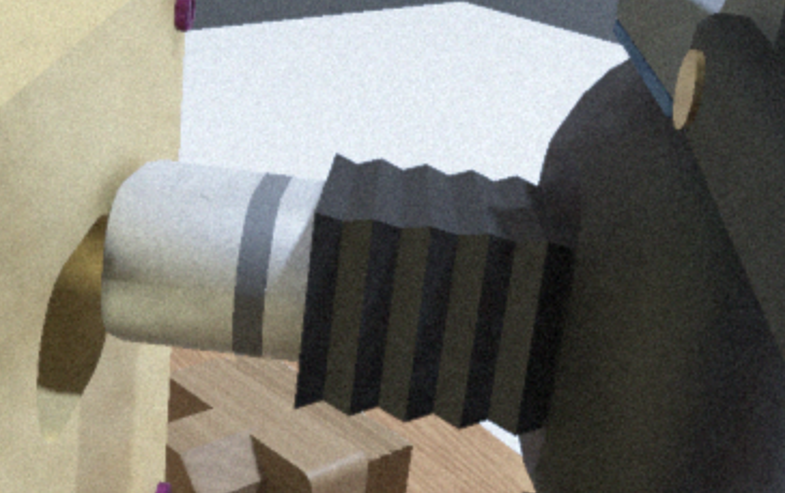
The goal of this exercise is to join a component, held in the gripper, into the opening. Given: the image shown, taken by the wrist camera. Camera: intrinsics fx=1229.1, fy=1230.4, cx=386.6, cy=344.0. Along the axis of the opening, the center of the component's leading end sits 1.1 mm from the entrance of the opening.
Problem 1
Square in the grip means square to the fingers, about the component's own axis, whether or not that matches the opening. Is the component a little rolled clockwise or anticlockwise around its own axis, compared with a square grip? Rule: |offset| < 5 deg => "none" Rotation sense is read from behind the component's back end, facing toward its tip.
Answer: clockwise
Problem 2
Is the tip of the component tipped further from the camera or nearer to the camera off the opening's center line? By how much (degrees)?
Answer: 0 deg
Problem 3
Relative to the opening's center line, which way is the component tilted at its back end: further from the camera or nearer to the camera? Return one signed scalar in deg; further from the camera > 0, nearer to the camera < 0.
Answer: 0
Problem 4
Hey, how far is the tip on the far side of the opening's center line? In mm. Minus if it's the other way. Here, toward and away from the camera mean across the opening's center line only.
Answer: +13.7
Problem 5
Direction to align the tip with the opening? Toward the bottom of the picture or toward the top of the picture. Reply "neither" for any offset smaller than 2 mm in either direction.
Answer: down
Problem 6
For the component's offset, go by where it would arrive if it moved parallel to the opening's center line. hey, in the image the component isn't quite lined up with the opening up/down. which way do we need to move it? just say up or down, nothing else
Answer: down
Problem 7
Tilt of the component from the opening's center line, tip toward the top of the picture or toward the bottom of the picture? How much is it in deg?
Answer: 0 deg
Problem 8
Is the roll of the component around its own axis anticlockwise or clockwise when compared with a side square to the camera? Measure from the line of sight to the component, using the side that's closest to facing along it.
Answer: anticlockwise
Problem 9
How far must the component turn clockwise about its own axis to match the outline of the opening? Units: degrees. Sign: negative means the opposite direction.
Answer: -8
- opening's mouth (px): (79, 323)
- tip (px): (131, 244)
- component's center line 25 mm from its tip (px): (376, 275)
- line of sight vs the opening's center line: 77 deg
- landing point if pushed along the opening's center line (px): (120, 243)
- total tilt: 0 deg
